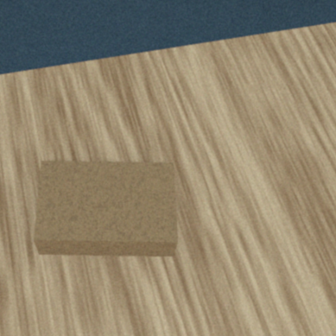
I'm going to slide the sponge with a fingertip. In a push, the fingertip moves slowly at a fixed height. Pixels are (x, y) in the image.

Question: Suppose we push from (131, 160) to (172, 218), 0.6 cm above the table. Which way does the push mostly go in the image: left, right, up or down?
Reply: down

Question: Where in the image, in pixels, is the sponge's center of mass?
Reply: (106, 208)

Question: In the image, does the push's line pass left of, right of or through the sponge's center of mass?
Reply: Right of it

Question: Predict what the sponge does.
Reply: It slides, and turns clockwise by about 35° (seen from above).
